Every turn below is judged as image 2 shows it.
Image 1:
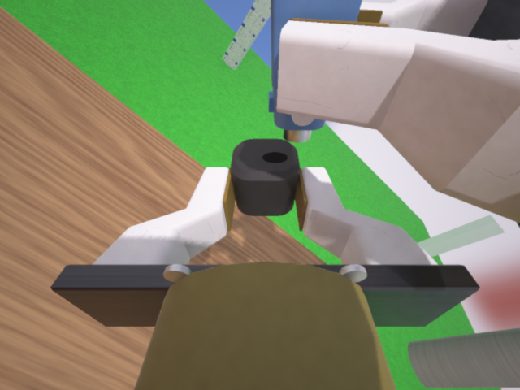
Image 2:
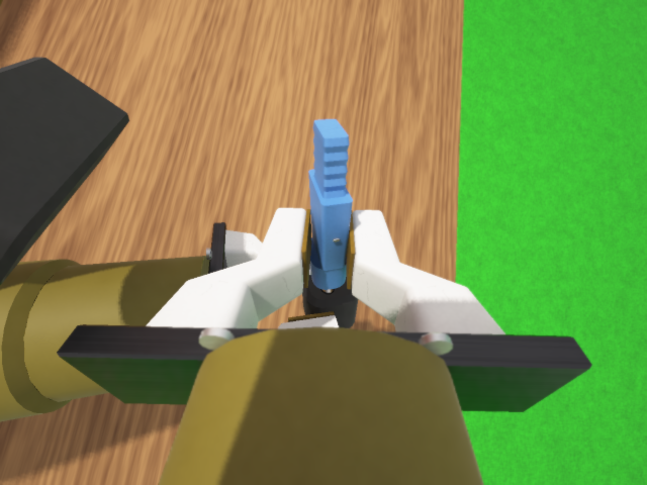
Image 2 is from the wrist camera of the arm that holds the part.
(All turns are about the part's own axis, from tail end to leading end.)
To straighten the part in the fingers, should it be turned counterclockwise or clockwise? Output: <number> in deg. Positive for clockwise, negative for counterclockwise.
+15
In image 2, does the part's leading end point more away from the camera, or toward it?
away
